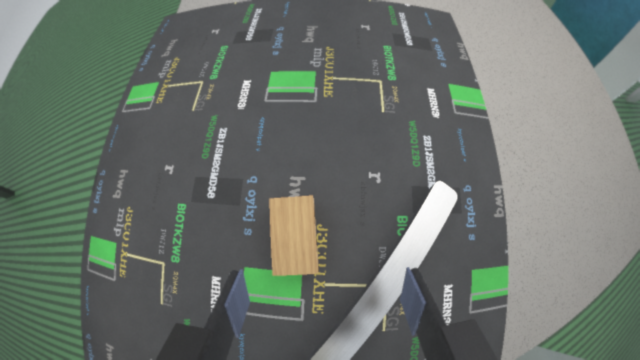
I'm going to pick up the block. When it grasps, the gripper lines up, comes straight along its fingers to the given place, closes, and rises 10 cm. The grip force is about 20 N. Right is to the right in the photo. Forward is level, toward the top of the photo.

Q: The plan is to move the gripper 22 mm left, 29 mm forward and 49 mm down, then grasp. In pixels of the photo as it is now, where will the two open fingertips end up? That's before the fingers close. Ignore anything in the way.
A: (238, 238) and (351, 239)

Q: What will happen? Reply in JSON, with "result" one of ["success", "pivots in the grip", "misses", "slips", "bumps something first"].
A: {"result": "success"}

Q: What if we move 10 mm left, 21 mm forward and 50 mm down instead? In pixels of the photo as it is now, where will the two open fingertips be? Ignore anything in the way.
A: (254, 249) and (368, 249)
